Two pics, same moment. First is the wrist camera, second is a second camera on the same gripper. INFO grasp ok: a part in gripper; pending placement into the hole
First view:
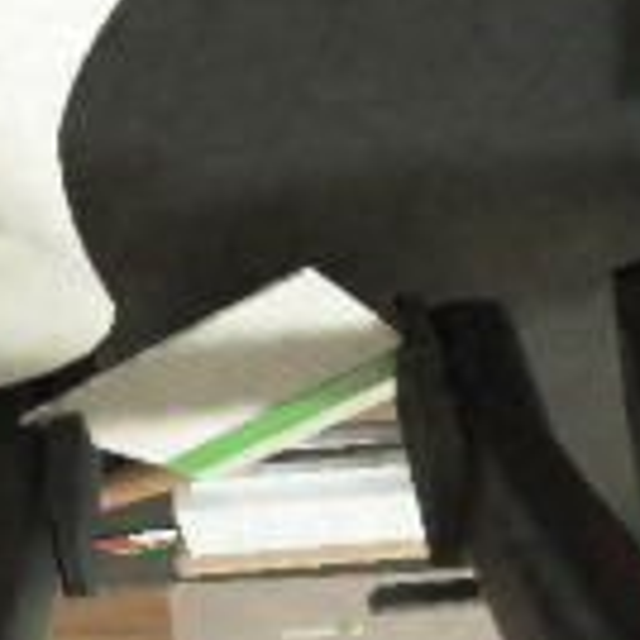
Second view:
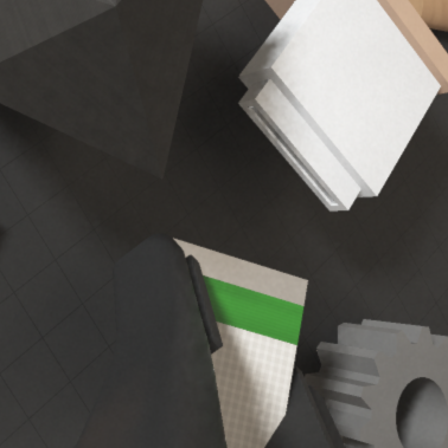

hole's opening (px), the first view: [318, 451]
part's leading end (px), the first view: [325, 424]
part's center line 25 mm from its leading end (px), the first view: [190, 362]
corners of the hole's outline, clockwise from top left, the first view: [203, 455], [431, 437], [433, 448], [204, 466]
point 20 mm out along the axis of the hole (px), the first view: [325, 398]
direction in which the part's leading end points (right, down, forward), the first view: [0.33, 0.16, 0.93]
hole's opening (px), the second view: [294, 157]
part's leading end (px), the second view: [240, 259]
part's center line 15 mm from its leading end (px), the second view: [220, 359]
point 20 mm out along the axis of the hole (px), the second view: [234, 247]
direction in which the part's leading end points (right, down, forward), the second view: [0.25, -0.92, 0.30]
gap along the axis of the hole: 22.1 mm
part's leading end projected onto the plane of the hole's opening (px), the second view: [307, 156]
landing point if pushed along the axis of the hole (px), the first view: [318, 479]

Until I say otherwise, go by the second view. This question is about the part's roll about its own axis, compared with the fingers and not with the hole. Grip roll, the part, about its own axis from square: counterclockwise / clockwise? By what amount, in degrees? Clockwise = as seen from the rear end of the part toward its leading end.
counterclockwise, 16 degrees

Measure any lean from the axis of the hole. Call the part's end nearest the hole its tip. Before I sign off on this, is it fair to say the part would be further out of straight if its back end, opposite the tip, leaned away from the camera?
Yes

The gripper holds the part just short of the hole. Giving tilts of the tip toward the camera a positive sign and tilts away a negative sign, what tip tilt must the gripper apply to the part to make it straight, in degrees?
-12°

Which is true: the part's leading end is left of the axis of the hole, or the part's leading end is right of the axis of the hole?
right

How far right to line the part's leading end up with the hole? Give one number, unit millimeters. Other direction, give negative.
-1.8

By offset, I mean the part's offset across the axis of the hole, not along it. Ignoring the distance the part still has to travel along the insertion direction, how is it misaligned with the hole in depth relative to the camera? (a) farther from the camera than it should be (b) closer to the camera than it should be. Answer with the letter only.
b

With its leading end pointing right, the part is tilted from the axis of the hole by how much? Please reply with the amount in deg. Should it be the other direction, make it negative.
-21

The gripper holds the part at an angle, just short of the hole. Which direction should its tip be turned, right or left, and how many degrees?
Right, 21 degrees

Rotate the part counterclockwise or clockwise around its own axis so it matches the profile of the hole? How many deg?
clockwise, 15 degrees

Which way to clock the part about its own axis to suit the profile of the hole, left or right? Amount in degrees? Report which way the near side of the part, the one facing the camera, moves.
right, 15 degrees
